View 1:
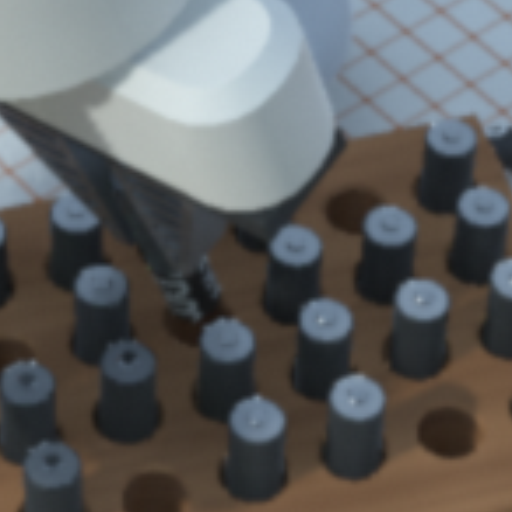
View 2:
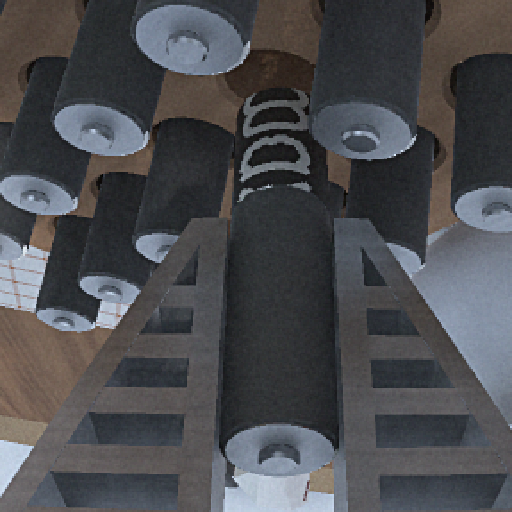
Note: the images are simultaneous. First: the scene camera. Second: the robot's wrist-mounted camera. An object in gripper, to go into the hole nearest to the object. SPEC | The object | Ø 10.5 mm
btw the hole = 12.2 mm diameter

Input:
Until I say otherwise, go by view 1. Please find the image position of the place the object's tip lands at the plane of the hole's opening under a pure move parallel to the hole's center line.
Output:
[194, 312]
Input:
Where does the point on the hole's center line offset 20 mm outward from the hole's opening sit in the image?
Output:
[199, 251]
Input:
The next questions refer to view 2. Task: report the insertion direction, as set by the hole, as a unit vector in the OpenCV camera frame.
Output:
[0.14, -0.92, 0.37]
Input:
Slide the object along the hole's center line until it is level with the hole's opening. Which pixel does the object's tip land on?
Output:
[285, 92]
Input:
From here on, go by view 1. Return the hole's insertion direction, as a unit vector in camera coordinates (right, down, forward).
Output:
[-0.03, 0.70, 0.71]
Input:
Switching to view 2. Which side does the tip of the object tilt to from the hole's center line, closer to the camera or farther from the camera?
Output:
Farther
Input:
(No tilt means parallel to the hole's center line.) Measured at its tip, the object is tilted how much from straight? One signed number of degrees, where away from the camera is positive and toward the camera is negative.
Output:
+16°
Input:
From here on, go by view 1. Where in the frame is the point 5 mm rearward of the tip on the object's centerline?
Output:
[188, 284]
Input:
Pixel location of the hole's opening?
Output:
[198, 319]
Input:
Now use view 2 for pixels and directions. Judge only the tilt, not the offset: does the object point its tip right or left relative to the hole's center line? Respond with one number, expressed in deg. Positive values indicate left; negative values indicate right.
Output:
6
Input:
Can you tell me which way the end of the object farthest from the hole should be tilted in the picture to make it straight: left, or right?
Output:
Left
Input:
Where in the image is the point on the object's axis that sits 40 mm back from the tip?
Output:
[279, 412]
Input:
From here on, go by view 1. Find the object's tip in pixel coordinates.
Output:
[195, 298]
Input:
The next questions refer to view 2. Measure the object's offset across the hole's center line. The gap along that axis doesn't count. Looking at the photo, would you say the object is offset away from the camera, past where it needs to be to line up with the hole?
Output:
Yes
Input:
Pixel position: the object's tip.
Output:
[281, 119]
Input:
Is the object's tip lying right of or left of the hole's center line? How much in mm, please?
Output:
Right, 1.7 mm
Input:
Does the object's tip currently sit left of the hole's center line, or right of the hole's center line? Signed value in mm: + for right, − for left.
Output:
1.7
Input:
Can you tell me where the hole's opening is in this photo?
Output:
[272, 85]
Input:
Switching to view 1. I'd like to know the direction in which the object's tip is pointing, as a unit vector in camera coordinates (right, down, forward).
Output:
[0.23, 0.59, 0.78]
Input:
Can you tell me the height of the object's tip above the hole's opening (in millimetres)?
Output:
4.1 mm
